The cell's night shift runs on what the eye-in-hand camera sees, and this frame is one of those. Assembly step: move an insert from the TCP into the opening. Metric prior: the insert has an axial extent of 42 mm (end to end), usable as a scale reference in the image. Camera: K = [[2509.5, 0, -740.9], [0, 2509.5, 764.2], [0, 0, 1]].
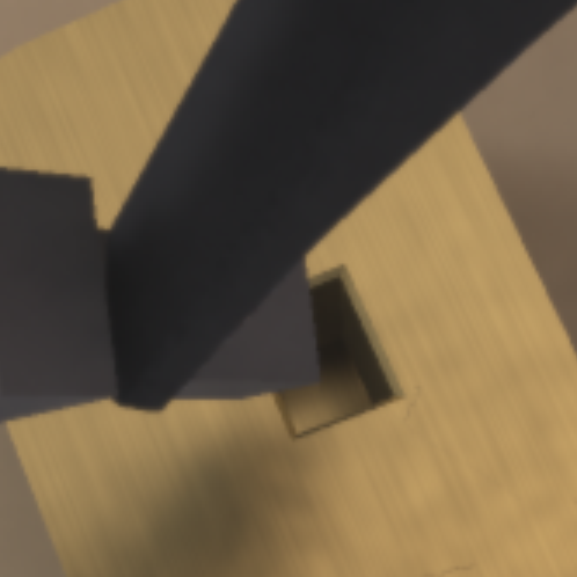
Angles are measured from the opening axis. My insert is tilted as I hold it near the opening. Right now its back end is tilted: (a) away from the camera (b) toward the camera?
b
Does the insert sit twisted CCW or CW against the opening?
It sits twisted 18° CW.
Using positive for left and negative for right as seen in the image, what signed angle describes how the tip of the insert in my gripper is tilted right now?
-28°
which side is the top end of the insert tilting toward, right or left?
left
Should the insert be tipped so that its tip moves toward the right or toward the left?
Its tip should move toward the left.
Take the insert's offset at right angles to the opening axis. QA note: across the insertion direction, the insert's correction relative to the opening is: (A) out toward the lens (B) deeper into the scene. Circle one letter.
B
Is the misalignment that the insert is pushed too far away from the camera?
No
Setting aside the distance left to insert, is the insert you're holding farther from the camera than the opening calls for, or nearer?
Nearer
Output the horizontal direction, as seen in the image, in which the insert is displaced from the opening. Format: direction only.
left
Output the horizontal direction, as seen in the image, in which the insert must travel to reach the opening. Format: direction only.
right
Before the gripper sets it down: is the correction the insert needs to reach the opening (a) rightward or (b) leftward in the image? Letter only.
a
